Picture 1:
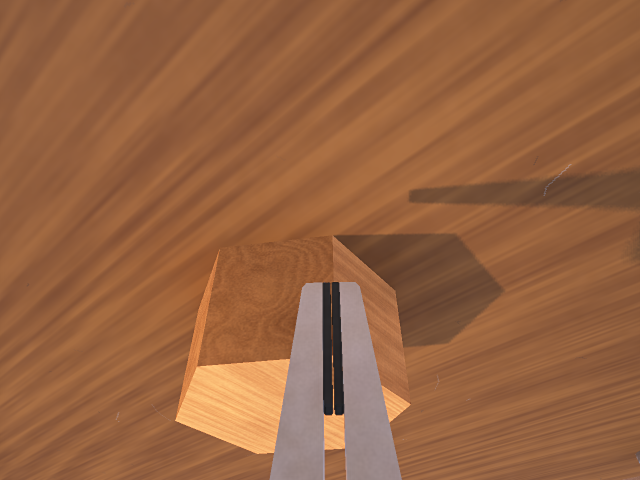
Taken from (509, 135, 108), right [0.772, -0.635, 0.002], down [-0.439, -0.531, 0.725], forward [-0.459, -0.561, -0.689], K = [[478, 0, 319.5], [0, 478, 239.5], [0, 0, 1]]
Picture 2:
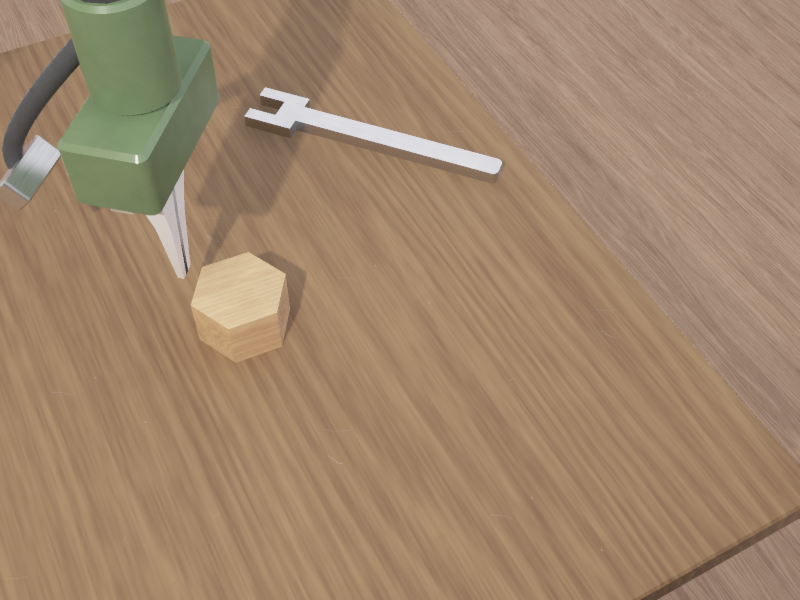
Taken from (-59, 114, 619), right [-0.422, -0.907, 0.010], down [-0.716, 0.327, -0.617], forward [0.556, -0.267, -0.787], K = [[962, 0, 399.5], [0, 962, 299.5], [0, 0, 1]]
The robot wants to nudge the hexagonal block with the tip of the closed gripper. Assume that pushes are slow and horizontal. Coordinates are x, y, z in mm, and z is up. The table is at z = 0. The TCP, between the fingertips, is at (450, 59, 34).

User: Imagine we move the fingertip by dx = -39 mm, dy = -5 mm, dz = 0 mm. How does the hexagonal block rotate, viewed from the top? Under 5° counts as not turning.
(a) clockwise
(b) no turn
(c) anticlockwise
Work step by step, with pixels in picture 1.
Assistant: The push goes from (330, 287) to (239, 346).
In picture 1, it goes mostly left.
The center of mass is at (292, 351). Projected to the push's height, it's at (291, 383).
The push's line passes above the center of mass.
Pushing left, above the center of mass, turns it counterclockwise.
Answer: c

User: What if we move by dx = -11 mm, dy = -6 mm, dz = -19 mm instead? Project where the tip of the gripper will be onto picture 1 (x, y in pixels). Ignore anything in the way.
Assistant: (313, 262)

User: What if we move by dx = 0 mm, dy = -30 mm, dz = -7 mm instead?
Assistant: (392, 316)

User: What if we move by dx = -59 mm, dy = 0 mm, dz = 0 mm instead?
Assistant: (182, 361)
